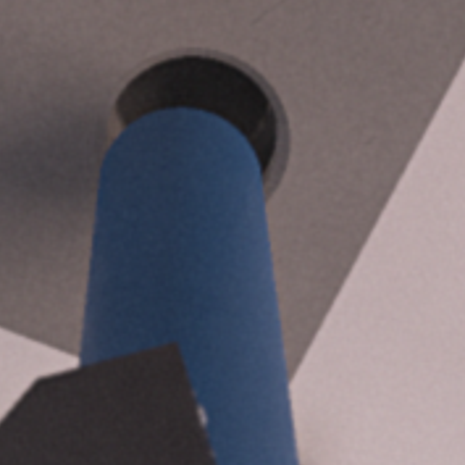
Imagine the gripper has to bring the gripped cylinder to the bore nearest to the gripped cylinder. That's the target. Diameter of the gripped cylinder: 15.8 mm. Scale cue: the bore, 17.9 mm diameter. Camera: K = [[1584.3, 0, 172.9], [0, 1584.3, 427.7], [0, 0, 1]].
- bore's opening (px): (192, 144)
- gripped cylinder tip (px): (180, 186)
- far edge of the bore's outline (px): (191, 225)
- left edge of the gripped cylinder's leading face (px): (98, 186)
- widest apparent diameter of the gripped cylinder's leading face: 163 px
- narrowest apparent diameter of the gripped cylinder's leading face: 153 px
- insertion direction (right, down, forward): [0.01, -0.50, 0.87]
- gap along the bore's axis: 11.4 mm
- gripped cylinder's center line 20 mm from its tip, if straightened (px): (178, 273)
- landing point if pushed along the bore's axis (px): (180, 146)
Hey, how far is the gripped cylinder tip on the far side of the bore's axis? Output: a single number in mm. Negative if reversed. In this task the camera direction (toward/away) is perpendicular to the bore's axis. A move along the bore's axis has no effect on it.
0.2
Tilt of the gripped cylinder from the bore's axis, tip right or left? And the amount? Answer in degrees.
1° left
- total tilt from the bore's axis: 1°
